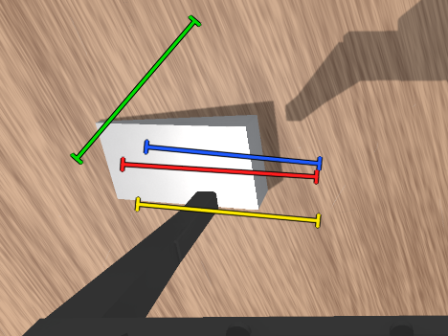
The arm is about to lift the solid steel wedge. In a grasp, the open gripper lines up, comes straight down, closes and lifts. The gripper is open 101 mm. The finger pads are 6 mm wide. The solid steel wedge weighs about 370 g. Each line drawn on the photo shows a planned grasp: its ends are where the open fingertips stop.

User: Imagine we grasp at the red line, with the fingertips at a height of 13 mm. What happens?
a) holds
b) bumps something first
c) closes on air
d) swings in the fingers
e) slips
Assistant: e
